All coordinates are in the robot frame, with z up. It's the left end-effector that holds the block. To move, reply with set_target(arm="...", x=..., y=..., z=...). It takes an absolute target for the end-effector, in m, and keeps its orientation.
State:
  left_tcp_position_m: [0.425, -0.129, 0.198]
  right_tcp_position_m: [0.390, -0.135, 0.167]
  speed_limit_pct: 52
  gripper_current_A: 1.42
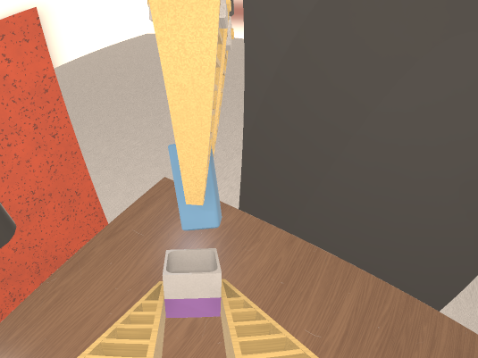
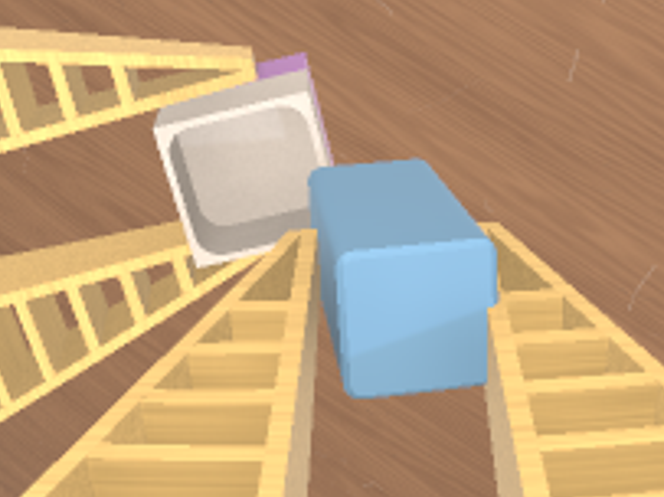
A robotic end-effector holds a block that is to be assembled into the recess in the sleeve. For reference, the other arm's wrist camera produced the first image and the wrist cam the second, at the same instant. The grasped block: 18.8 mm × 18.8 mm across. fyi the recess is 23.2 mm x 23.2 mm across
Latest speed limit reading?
52%
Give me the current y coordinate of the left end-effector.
-0.129 m
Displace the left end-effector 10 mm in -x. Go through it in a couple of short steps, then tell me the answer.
Now at [0.425, -0.129, 0.198]
Move by [-0.010, 0.000, 0.000]
x: 0.425 - 0.010 = 0.415
y: -0.129 + 0.000 = -0.129
z: 0.198 + 0.000 = 0.198
So: set_target(arm="left", x=0.415, y=-0.129, z=0.198)
